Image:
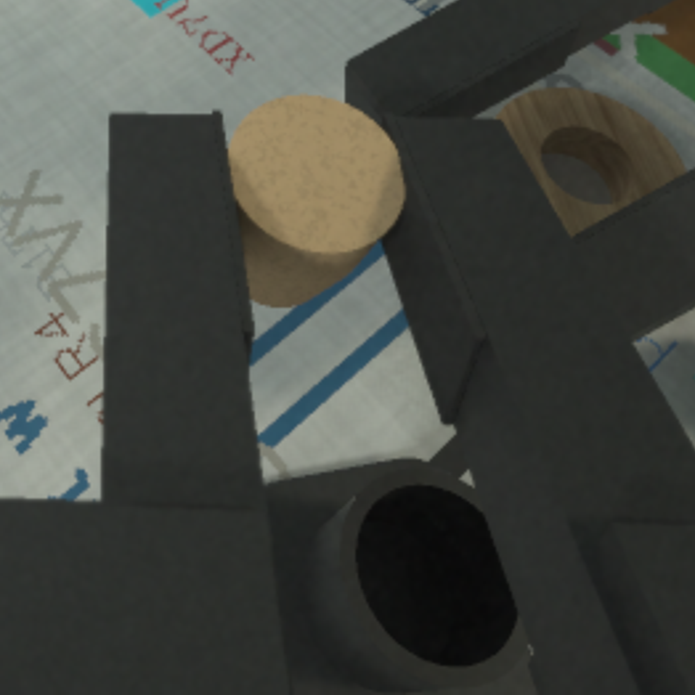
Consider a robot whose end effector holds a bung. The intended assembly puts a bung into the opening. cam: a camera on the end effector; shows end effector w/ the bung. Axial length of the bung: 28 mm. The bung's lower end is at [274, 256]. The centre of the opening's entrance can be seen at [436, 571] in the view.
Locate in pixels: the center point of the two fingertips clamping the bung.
[295, 153]
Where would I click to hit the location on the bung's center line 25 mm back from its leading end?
[310, 180]
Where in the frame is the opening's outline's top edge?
[418, 484]
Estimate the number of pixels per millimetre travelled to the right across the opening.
7.6
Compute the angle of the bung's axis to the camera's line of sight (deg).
24 deg
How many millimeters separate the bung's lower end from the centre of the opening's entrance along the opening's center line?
12.3 mm
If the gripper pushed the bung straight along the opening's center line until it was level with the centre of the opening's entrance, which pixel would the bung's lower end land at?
[262, 288]
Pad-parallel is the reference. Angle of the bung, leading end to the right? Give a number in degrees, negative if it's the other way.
-1
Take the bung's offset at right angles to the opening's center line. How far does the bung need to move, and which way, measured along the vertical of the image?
39.2 mm toward the bottom
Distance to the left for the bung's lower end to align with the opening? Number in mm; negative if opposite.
-18.1
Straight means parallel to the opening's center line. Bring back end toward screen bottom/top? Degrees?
Toward screen top, 3°
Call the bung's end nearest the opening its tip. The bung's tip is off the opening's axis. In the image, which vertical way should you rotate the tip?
Down
